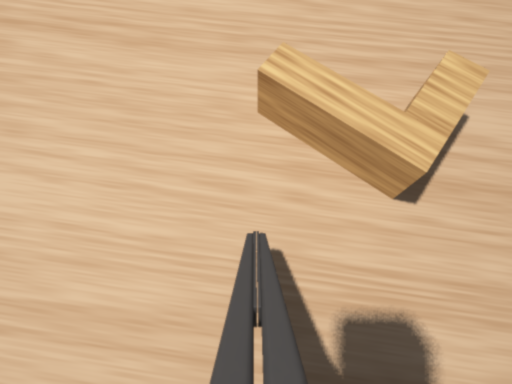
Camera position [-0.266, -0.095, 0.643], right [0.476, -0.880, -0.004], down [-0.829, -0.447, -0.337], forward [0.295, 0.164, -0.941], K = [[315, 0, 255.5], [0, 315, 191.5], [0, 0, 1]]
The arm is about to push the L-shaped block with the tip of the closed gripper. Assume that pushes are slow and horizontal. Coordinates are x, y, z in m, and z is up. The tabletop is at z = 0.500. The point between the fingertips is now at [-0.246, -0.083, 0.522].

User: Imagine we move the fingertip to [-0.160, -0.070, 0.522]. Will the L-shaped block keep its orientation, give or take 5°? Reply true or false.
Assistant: false

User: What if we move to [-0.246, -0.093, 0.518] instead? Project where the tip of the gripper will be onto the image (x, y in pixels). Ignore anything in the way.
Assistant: [277, 253]

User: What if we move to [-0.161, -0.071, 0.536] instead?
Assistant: [323, 49]

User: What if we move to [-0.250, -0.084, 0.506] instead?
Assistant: [252, 257]

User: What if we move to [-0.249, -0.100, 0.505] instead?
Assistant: [286, 273]

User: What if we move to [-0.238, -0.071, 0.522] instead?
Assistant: [239, 208]

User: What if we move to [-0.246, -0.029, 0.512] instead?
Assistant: [149, 187]

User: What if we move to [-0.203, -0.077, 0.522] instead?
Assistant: [290, 147]
